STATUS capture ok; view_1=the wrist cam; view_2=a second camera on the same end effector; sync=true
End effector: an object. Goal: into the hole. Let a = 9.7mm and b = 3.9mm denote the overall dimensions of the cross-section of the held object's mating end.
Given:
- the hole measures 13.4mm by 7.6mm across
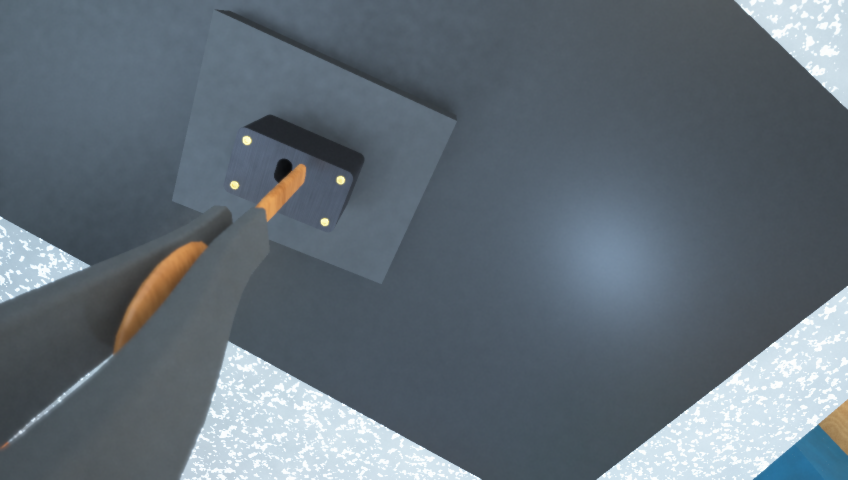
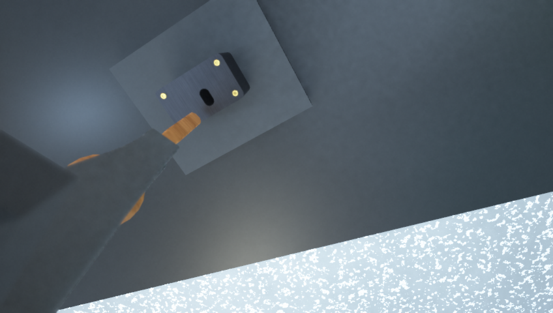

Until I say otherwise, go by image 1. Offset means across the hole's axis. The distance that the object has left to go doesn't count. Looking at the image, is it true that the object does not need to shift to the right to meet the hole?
Yes
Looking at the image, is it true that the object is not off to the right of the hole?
No
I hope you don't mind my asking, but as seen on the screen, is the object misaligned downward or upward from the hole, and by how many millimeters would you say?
Upward, 3.0 mm
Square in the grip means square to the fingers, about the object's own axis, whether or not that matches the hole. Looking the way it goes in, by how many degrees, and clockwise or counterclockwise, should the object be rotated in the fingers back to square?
It should be rotated 11° counterclockwise back to square.
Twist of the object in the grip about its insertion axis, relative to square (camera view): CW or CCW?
CW
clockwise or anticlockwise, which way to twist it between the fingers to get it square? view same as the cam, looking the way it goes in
anticlockwise
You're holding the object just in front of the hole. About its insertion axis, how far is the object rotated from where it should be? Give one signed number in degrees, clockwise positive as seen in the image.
-11°
